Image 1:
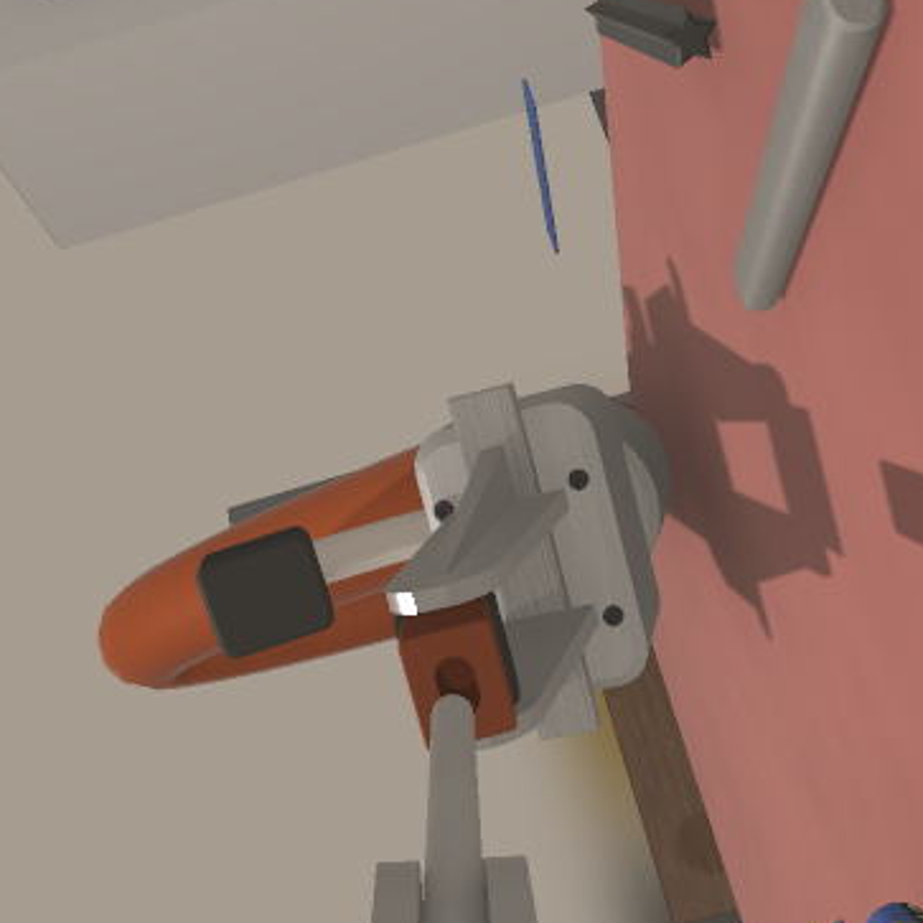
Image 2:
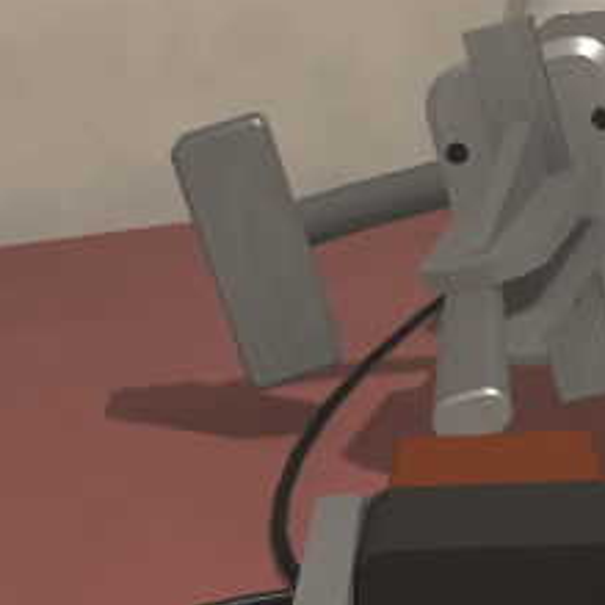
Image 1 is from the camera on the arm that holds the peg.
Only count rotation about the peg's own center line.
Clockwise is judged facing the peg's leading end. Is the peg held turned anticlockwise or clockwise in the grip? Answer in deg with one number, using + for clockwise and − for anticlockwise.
0

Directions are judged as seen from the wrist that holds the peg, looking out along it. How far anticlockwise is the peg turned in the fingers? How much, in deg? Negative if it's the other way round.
0

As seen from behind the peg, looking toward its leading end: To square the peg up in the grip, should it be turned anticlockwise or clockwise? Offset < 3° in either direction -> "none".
none

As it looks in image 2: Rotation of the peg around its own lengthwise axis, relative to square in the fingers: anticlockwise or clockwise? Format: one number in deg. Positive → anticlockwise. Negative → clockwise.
0
